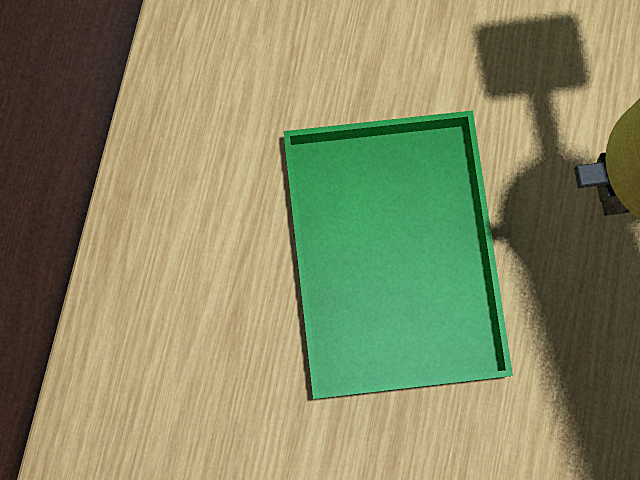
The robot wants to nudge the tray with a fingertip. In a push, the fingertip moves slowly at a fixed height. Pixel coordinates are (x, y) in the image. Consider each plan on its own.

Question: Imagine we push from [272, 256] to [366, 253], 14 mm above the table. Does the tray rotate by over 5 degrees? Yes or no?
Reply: No

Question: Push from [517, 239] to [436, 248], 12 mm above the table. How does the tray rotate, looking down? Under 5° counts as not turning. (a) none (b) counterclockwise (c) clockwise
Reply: a

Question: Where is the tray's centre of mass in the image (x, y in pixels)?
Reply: [393, 254]

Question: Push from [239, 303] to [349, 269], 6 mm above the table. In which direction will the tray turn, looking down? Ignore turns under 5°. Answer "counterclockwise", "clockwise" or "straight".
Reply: straight

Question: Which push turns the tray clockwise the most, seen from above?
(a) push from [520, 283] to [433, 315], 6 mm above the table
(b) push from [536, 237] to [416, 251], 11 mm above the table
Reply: (a)

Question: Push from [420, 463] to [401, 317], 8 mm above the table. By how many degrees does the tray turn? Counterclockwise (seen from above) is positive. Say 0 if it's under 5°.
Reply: 0
